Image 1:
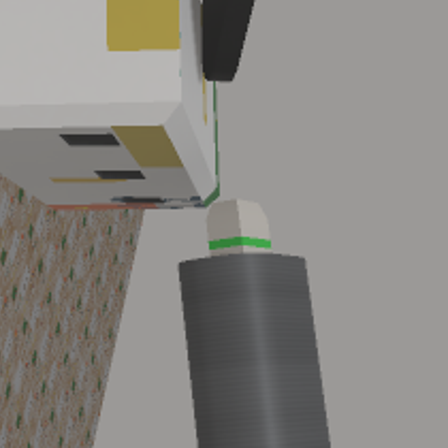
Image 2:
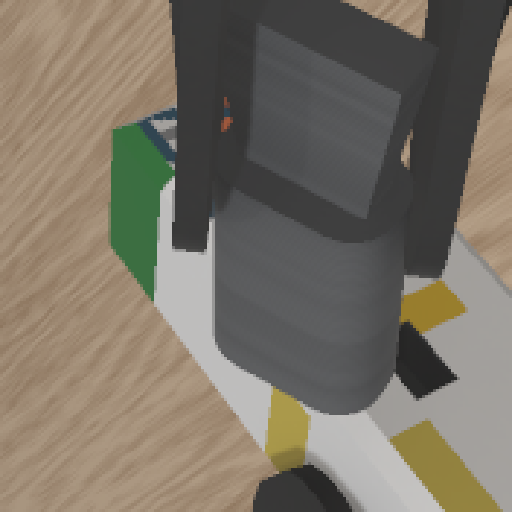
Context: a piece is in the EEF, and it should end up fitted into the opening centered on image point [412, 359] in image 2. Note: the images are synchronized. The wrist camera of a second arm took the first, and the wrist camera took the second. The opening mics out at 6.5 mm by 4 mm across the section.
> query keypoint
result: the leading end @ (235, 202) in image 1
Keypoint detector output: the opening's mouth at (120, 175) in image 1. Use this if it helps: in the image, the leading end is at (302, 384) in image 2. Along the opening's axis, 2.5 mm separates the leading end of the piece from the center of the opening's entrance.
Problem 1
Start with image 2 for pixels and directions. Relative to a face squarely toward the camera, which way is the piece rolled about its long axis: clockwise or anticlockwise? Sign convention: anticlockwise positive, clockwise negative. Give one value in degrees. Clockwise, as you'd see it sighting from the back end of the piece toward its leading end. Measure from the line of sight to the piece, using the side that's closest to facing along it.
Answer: -29.7
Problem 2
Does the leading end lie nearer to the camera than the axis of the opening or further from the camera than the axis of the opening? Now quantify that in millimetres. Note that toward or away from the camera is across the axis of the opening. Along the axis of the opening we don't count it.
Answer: Nearer, 6.1 mm
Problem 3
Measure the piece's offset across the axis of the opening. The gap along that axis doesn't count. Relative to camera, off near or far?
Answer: Near
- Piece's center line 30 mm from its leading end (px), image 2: (316, 124)
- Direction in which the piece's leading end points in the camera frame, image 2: [-0.01, 0.68, 0.74]
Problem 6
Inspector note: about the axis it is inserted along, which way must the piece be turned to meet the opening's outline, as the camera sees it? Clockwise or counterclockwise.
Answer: clockwise
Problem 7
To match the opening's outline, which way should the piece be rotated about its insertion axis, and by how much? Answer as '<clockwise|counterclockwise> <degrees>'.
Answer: clockwise 24.4
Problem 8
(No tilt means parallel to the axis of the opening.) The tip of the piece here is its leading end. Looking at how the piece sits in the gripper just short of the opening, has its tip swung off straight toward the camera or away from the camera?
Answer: Its tip has swung 4.7° away from the camera.
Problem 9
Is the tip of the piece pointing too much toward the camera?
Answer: No
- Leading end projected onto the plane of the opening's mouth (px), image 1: (234, 174)
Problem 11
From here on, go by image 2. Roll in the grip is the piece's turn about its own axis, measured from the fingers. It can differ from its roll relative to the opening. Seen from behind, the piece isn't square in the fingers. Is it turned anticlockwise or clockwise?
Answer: clockwise
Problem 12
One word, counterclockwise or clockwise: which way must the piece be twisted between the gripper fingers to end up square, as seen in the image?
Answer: counterclockwise
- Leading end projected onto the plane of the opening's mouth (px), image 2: (299, 404)
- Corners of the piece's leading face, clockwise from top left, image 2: (286, 359), (335, 386), (318, 409), (268, 381)
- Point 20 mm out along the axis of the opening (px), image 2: (446, 182)
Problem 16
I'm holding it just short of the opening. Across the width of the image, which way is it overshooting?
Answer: To the left.
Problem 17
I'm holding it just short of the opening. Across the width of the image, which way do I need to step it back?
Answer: To the right.
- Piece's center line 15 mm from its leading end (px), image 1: (257, 382)
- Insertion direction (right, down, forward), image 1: [0.00, -0.96, 0.29]
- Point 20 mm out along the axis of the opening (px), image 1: (124, 413)
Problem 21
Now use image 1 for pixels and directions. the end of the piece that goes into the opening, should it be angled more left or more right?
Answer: right
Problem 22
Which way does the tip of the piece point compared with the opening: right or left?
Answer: Left
